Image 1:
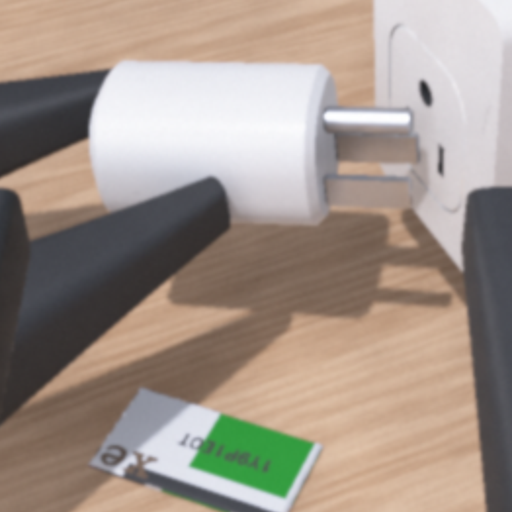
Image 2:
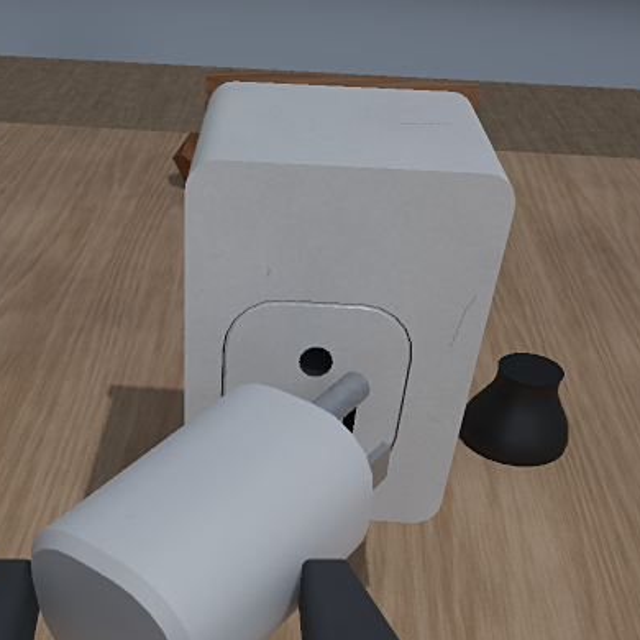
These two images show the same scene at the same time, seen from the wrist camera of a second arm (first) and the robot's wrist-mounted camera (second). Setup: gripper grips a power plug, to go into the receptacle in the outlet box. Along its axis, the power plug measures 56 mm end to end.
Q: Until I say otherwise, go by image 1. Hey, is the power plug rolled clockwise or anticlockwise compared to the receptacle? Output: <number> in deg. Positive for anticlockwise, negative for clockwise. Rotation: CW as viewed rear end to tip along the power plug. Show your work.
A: Across its tip, its midline runs from (411, 111) to (416, 183)
Matched to the receptacle, that would run from (411, 111) to (416, 182)
So it's rolled about 1° anticlockwise
=> +1
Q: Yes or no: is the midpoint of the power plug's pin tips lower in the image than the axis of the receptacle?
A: yes
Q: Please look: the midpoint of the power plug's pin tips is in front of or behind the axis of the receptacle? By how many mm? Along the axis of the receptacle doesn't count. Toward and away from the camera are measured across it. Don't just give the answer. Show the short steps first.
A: Image 1: tip at (413, 148), receptacle at (425, 119)
Image 2: tip at (354, 416), receptacle at (312, 394)
Let g be the gap along the axis, d the offset away from image 1's camera, and s the offset downward in image 1
s ≈ 4.3 mm
In image 1 it looks 3.4 mm out along the axis: 0.92 g + 0.38 d = 3.4
In image 2 it looks 6.4 mm across the axis (right is positive): -0.81 d + 0.58 s = 6.4
Solving: g = 5.7 mm, d = -4.8 mm
=> 4.8 mm in front
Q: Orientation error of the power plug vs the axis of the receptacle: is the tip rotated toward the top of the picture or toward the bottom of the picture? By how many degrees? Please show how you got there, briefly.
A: Tip at (413, 148)
50 mm back along its center line: (145, 140)
If it were straight, that would be at (149, 232)
The difference has a component of 92.9 px toward the top of the picture
At about 5.69 px/mm, that's 92.9 / 5.69 = 16.3 mm
Its rear end leans asin(16.3 / 50) = 19° that way, so its tip points toward the bottom of the picture
=> 19 degrees down
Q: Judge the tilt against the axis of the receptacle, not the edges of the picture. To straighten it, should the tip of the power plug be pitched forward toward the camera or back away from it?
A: The tip should be pitched back away from the camera.
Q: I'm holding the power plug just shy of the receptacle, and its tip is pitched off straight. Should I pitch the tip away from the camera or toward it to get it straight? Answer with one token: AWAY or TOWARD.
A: AWAY
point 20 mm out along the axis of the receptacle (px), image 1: (326, 150)
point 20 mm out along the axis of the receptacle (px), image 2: (313, 468)
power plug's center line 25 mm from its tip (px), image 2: (258, 501)
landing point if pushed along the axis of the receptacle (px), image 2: (352, 397)
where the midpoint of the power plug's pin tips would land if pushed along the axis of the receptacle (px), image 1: (442, 138)
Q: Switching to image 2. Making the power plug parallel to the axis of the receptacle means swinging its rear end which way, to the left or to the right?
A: right
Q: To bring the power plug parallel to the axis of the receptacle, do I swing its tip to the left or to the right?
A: left
